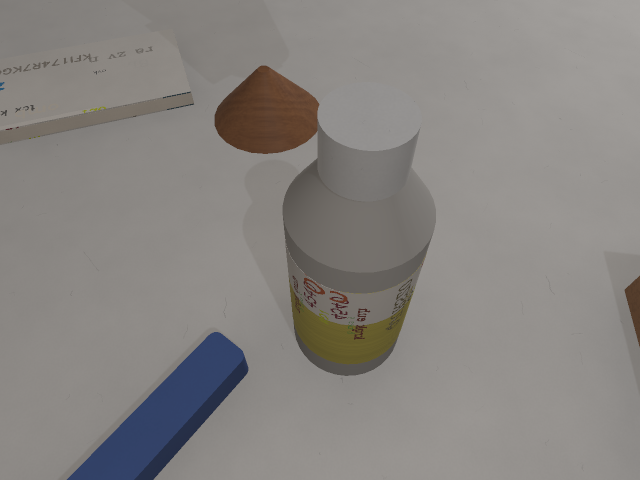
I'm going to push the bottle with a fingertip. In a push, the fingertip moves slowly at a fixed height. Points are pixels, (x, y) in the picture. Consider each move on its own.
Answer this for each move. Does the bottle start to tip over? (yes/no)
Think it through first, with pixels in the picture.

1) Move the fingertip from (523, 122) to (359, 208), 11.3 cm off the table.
Center of mass: (352, 264)
The push is 11.3 cm up, and the edge of the base is 2.6 cm past the center of mass.
Tipping takes table friction over about 0.2, and most tables have more.
Answer: yes

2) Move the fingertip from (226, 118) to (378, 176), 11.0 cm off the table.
Center of mass: (352, 264)
The push is 11.0 cm up, and the edge of the base is 2.6 cm past the center of mass.
Tipping takes table friction over about 0.2, and most tables have more.
Answer: yes
